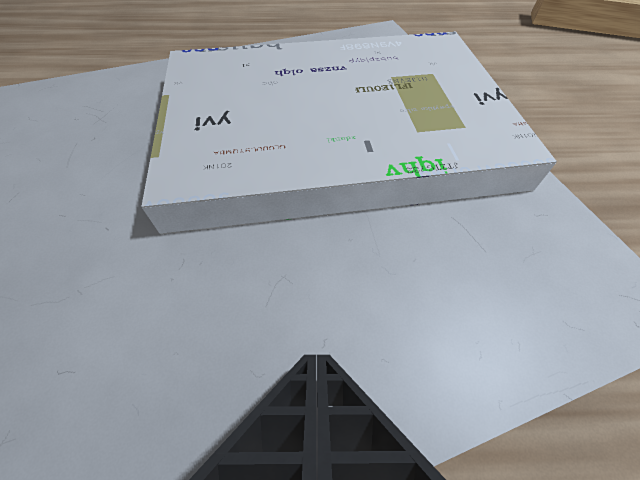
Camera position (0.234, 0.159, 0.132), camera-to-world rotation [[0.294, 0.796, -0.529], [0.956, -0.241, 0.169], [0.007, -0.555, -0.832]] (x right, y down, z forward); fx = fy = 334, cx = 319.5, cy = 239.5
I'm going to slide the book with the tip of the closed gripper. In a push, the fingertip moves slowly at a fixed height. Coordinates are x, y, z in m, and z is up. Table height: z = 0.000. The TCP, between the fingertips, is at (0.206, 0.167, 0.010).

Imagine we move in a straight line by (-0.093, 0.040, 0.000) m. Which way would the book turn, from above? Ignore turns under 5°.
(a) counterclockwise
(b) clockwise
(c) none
c

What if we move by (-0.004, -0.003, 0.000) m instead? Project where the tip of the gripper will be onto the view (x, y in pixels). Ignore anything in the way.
(305, 354)

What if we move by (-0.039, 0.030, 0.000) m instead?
(358, 251)

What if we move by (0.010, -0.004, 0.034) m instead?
(313, 373)

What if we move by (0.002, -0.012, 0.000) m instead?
(285, 379)

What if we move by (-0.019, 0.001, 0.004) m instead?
(305, 309)

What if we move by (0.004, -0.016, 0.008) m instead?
(270, 384)
